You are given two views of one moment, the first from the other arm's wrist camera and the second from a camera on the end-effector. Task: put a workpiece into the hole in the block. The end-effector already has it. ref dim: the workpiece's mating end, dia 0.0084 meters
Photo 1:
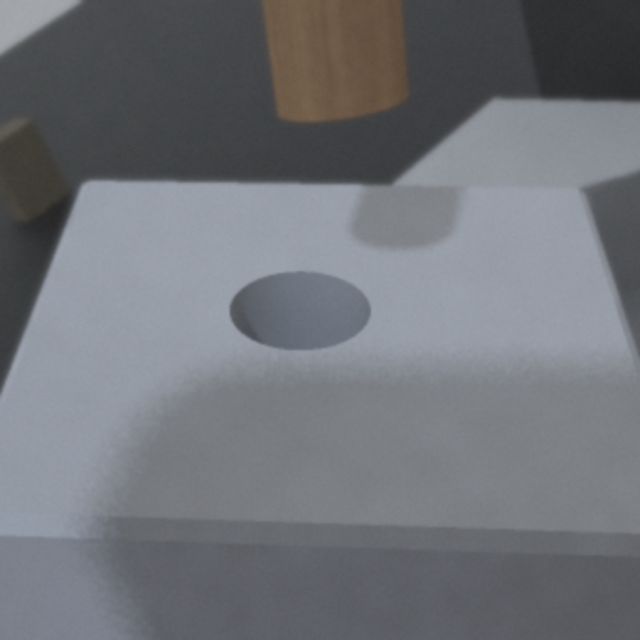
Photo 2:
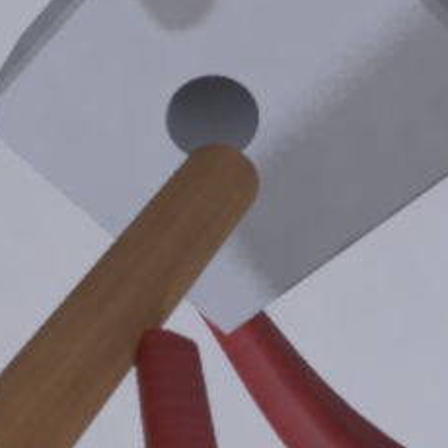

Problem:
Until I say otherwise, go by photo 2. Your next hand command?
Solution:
Swing the workpiece's back end 13.9° right, pivoting on its tip. Shift the workpiece 2 mm left and 1 mm farther from the camera. Then guide it straight in.
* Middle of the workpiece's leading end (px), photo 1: [342, 103]
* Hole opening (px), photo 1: [299, 309]
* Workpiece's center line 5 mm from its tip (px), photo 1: [333, 19]
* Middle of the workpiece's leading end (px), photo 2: [219, 181]
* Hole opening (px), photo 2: [211, 119]
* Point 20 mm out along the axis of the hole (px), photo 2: [188, 205]
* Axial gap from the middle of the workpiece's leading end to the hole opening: 16 mm
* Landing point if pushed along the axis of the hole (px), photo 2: [236, 111]
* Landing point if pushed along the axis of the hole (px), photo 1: [334, 319]
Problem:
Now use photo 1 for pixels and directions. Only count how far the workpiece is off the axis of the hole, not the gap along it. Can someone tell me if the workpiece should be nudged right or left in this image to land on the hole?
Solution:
It should be nudged left.
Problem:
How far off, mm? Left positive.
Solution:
-3 mm
